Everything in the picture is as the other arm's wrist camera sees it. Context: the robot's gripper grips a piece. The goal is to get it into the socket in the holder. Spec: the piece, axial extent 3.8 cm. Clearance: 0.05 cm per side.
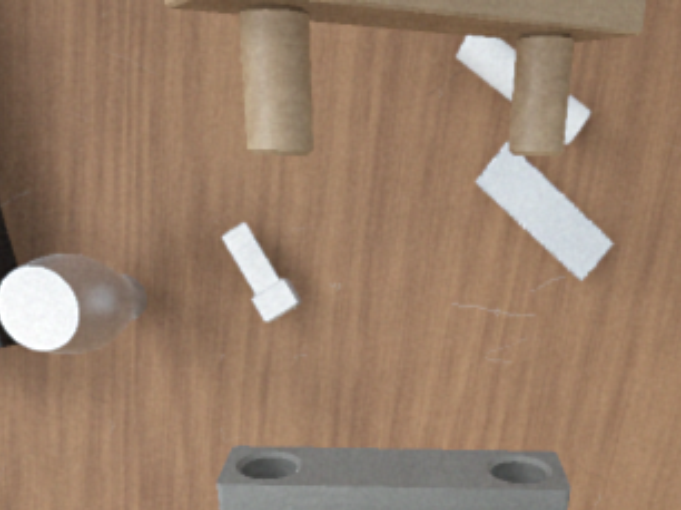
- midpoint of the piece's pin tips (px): (419, 155)
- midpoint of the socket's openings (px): (394, 466)
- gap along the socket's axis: 45.1 mm
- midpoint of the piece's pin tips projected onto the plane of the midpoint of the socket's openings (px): (411, 461)
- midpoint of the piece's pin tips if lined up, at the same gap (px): (399, 156)

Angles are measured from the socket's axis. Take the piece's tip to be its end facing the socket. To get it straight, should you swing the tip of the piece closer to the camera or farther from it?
farther

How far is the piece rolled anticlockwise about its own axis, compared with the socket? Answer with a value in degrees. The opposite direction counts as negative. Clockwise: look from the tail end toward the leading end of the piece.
31.6

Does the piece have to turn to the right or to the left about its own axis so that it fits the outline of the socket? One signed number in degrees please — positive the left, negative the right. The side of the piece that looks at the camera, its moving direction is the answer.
31.6

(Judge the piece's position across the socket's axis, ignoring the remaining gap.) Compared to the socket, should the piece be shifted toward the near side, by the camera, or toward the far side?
Toward the near side, 2.0 mm.
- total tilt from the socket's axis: 3.5°
